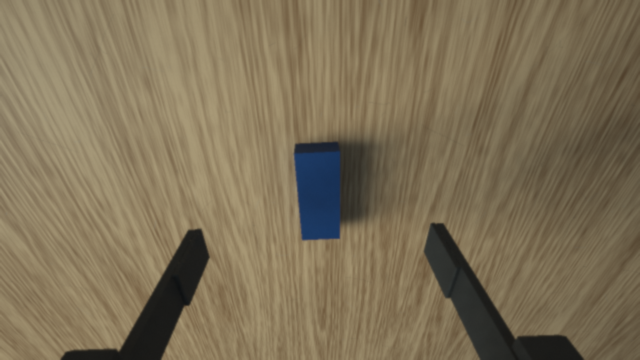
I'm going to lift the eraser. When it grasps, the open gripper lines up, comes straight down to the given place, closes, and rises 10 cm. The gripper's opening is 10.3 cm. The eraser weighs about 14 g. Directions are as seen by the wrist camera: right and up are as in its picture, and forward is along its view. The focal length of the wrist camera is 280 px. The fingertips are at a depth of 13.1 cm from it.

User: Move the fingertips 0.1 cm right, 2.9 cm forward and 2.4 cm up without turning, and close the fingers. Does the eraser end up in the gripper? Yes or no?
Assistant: Yes

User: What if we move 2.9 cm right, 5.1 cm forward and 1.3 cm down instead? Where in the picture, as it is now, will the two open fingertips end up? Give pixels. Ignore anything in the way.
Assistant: [282, 245] and [441, 241]

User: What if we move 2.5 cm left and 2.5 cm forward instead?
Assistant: [179, 232] and [364, 227]

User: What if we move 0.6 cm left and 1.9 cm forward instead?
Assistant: [208, 235] and [401, 230]

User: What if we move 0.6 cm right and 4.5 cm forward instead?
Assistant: [245, 226] and [409, 222]

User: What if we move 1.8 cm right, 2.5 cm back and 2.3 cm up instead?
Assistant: [227, 195] and [497, 189]

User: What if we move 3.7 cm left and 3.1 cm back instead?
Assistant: [64, 262] and [355, 255]
